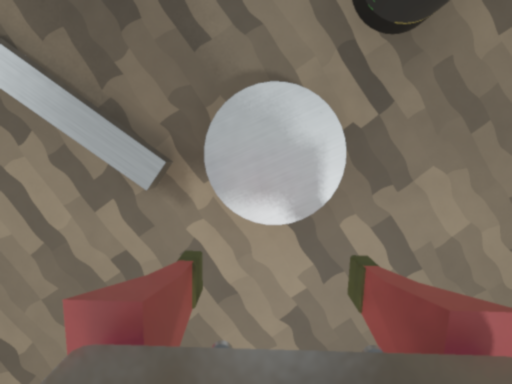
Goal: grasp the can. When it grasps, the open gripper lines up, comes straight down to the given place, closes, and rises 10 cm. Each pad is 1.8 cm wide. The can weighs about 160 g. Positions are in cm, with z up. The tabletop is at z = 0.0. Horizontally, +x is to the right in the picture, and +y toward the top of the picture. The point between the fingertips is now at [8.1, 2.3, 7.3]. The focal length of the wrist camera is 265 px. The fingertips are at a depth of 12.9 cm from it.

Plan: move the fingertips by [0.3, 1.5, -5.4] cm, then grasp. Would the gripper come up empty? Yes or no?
Yes
